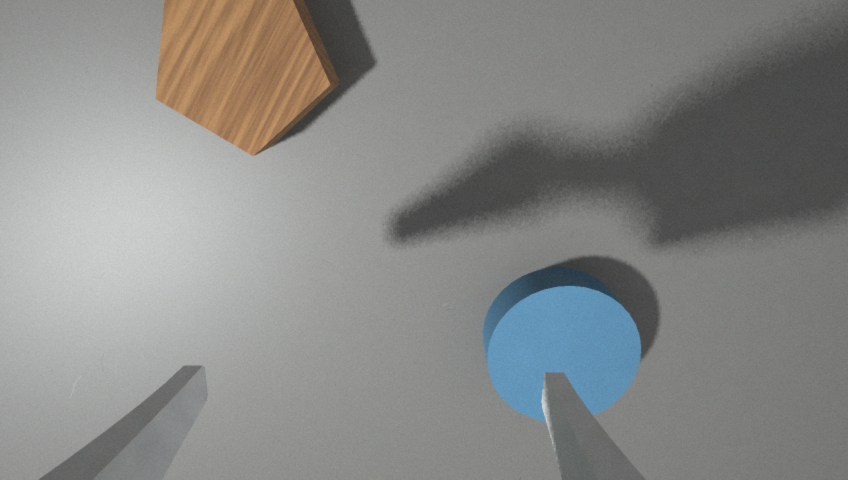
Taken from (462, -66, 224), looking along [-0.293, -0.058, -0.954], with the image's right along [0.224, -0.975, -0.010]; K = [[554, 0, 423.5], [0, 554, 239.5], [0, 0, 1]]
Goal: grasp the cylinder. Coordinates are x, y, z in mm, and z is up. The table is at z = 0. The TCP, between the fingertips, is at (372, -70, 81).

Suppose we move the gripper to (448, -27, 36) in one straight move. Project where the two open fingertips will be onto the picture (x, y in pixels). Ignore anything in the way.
(153, 81) and (455, 86)

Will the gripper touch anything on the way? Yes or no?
No

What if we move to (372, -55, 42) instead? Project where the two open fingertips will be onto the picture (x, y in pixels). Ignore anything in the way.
(205, 313) and (480, 318)

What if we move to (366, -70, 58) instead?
(230, 360) and (524, 366)

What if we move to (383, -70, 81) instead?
(209, 347) and (552, 353)

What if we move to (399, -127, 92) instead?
(414, 357) and (785, 365)

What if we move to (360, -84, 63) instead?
(263, 392) and (560, 397)

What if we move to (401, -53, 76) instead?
(165, 272) and (511, 278)

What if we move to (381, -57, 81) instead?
(162, 343) and (506, 349)
